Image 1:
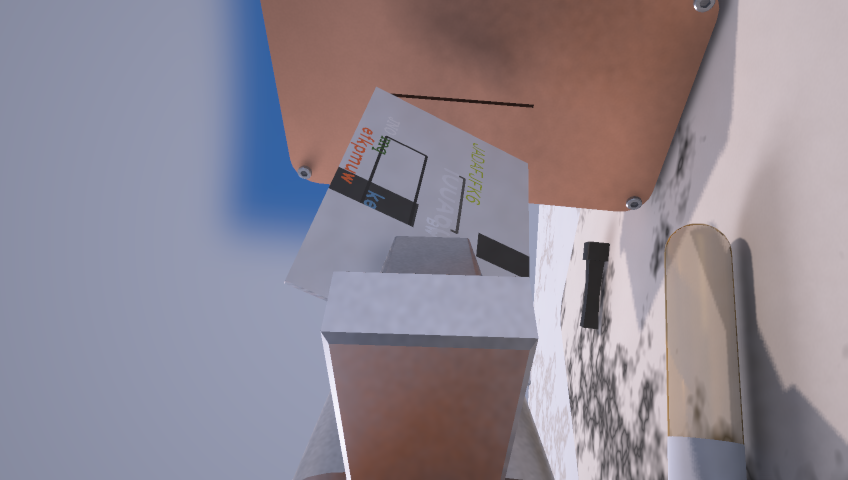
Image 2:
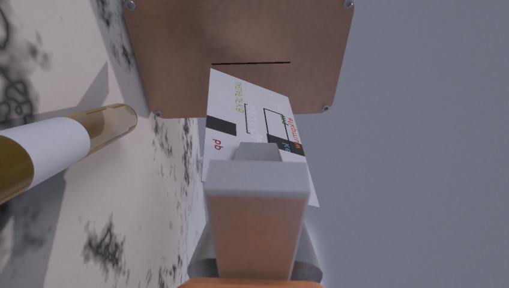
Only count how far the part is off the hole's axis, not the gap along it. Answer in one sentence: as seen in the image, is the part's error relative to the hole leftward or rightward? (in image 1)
Its error is rightward.

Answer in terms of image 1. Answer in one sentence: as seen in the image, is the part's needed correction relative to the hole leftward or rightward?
Its needed correction is leftward.

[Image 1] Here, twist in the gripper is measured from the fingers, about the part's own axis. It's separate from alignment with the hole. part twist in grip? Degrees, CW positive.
+25°

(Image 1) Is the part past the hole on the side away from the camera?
No

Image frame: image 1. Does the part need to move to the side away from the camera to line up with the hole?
Yes

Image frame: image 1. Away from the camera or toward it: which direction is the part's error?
Toward the camera.

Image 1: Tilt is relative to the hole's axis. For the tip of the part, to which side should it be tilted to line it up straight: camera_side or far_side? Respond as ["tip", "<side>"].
["tip", "camera_side"]

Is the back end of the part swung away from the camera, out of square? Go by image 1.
No

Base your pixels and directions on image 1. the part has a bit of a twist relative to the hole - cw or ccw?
cw

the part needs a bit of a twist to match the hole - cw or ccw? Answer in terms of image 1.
ccw

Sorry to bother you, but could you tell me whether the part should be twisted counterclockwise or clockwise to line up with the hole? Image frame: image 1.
Counterclockwise
